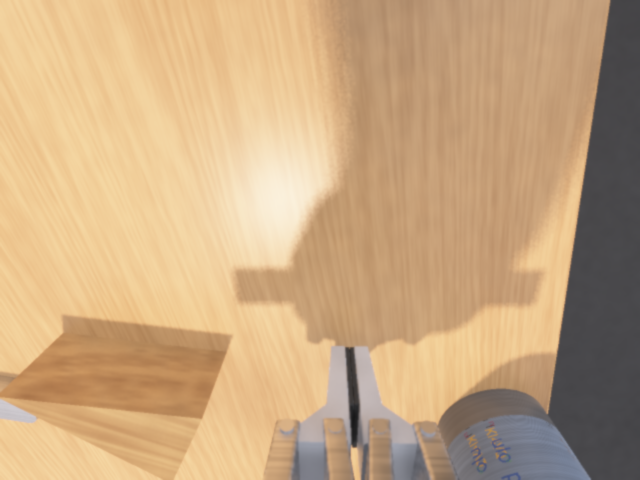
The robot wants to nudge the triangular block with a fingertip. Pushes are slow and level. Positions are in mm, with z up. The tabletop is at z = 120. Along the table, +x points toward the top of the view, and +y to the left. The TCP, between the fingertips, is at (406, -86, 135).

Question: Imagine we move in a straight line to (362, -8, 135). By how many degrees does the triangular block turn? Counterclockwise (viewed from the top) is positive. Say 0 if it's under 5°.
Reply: -23
